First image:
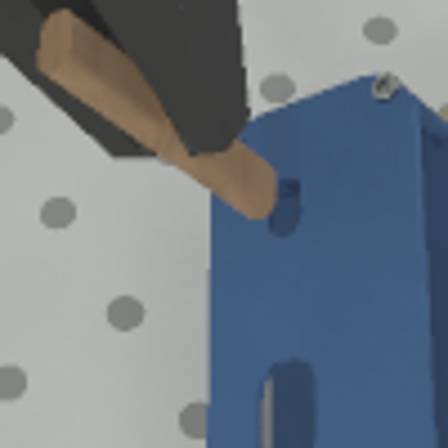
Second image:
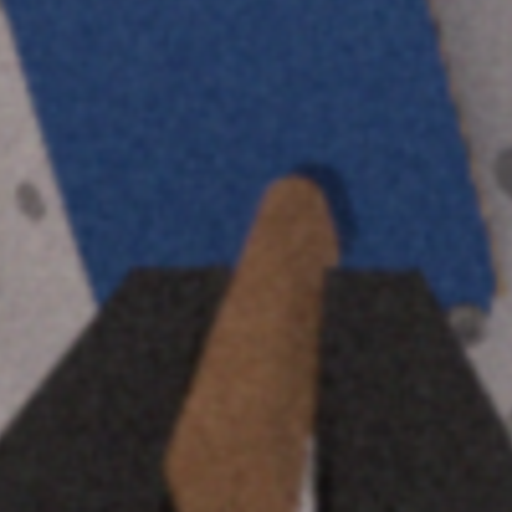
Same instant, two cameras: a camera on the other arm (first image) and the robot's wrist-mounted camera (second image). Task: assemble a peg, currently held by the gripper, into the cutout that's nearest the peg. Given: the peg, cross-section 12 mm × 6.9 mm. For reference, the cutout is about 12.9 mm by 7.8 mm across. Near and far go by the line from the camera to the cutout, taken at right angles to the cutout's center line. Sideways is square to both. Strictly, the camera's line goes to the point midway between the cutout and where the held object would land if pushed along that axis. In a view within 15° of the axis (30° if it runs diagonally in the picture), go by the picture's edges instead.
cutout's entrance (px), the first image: x=284, y=207
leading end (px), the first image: x=259, y=191
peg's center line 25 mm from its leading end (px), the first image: x=181, y=134
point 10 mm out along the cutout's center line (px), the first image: x=254, y=186
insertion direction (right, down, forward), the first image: [0.55, 0.39, 0.74]
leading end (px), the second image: x=300, y=229
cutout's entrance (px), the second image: x=319, y=213
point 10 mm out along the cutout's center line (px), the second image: x=318, y=238
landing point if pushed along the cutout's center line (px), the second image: x=303, y=203
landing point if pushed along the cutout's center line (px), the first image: x=291, y=212
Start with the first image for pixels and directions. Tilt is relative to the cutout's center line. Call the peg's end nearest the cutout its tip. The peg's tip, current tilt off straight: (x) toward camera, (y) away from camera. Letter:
y
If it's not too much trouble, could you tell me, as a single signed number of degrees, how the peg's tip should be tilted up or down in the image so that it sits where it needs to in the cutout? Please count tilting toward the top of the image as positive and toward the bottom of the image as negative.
+2°
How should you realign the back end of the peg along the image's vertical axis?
Tilt it down
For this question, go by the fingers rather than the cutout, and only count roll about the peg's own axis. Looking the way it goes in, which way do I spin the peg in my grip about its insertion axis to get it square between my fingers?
Clockwise
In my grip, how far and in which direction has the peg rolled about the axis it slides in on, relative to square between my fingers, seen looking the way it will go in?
15° counterclockwise
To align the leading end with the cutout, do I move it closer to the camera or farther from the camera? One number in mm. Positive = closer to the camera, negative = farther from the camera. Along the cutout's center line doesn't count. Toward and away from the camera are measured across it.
-2
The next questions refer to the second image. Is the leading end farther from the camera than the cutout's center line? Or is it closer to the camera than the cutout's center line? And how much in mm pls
1 mm closer
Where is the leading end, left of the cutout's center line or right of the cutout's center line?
left
